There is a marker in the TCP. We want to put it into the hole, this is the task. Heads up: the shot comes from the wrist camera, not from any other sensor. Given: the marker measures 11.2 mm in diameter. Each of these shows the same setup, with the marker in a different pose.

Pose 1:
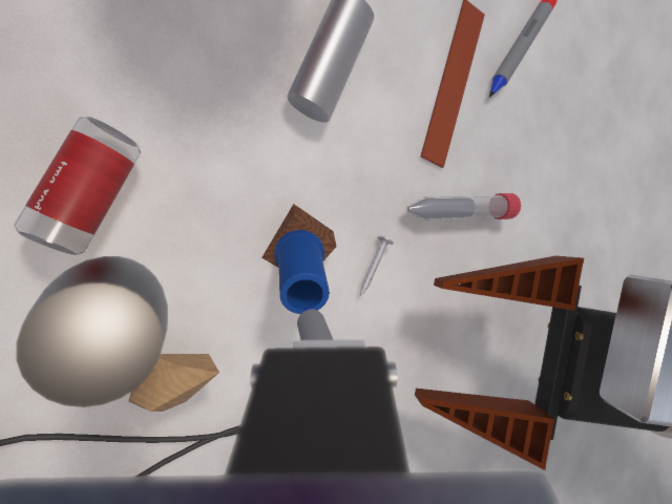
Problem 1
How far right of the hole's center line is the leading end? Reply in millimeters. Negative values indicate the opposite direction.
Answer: 0.0
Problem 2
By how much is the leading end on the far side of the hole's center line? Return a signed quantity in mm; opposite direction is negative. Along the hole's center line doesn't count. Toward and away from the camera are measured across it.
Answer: -0.1
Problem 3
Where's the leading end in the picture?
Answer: [306, 308]
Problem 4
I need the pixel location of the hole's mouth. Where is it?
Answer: [304, 295]
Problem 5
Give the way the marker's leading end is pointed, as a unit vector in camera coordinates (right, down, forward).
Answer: [-0.18, -0.21, 0.96]
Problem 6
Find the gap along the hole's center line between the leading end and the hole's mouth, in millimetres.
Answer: 10.5 mm

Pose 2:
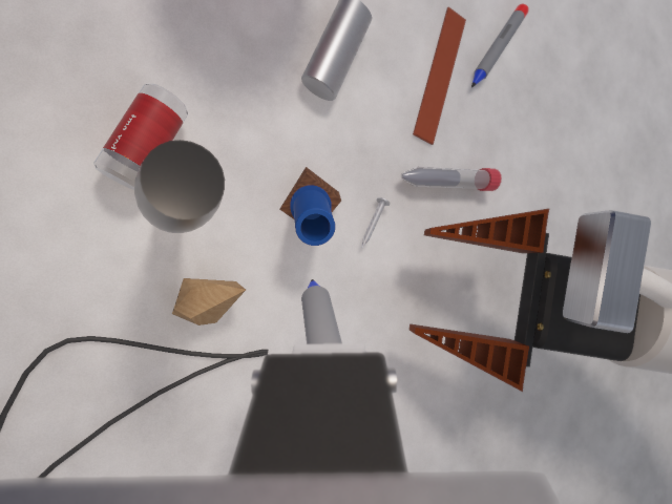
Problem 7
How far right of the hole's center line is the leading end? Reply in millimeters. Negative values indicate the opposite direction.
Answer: -6.2
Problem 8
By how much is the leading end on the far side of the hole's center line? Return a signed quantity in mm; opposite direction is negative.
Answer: -1.1
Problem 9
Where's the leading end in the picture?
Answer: [312, 280]
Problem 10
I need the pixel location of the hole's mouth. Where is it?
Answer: [315, 227]
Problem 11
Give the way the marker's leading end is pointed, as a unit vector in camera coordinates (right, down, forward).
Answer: [-0.14, -0.38, 0.91]
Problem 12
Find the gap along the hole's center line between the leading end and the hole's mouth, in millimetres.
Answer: 60.8 mm

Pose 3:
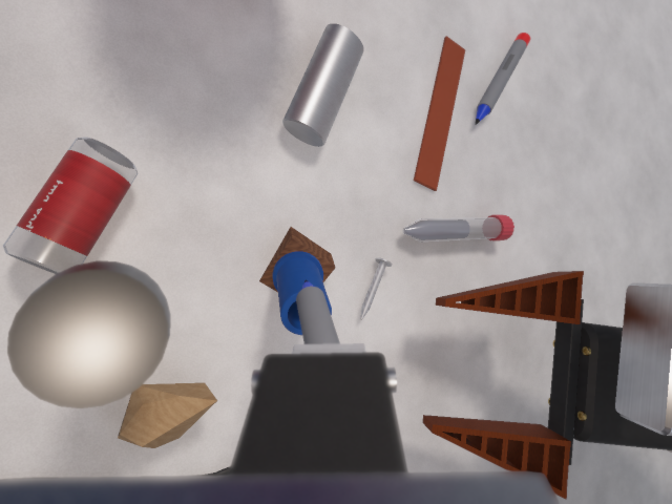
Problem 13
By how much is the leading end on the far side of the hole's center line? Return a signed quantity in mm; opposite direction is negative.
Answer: -16.3
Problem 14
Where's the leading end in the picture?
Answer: [306, 281]
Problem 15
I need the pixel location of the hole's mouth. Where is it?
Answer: [306, 314]
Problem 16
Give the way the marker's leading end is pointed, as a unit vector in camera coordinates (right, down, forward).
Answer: [-0.18, -0.38, 0.91]
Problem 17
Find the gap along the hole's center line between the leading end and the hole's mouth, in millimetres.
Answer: 0.5 mm

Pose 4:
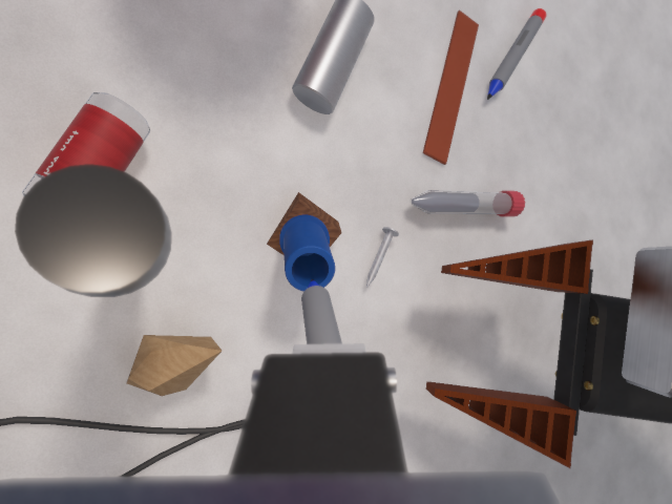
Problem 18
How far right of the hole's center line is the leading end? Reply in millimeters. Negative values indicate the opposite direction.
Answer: 0.0
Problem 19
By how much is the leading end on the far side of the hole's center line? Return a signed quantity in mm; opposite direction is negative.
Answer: 0.0
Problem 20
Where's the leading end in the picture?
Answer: [312, 280]
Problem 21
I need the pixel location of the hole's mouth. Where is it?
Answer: [310, 269]
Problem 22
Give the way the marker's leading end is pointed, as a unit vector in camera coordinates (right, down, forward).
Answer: [-0.14, -0.38, 0.91]
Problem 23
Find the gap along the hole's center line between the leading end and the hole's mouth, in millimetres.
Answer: 10.5 mm

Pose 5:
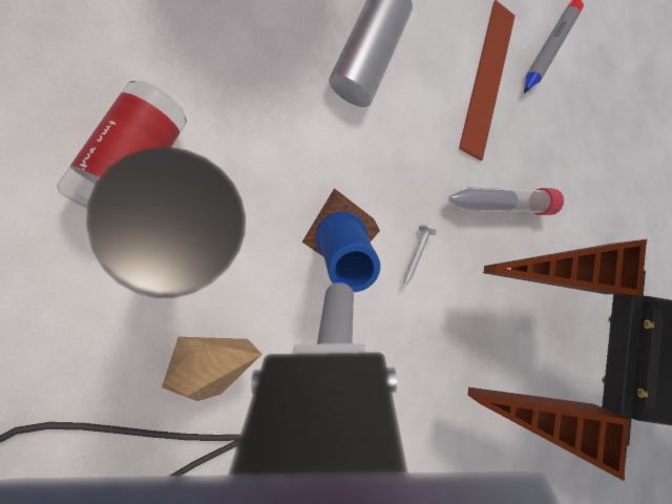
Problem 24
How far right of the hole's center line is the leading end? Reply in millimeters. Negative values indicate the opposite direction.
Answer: -6.4
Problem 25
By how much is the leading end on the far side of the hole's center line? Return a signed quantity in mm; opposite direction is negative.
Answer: 0.8
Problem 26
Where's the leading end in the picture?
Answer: [341, 276]
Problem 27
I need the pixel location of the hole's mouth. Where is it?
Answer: [354, 269]
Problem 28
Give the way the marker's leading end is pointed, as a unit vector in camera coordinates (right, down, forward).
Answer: [0.06, -0.40, 0.91]
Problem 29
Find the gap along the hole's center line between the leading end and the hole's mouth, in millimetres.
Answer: 0.7 mm

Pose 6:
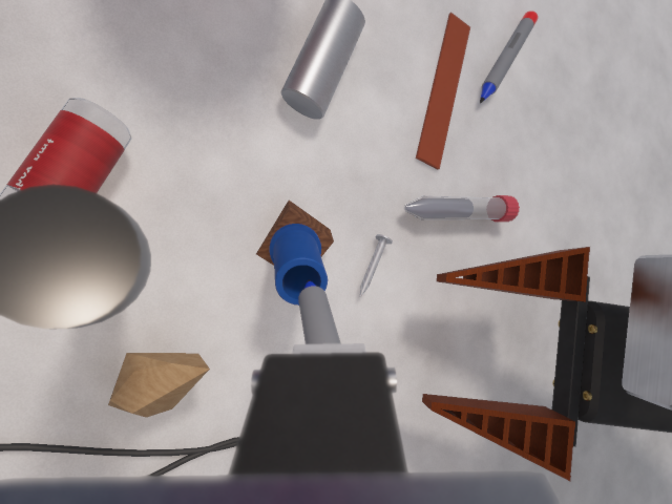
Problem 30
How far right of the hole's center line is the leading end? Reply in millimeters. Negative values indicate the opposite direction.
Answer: 3.0
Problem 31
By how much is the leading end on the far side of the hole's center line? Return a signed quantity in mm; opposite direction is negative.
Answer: -1.3
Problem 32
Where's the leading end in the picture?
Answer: [308, 280]
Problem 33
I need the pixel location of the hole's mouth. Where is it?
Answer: [301, 282]
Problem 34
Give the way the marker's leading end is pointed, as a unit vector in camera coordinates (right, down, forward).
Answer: [-0.16, -0.38, 0.91]
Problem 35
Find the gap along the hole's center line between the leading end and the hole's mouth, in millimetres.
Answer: 2.4 mm
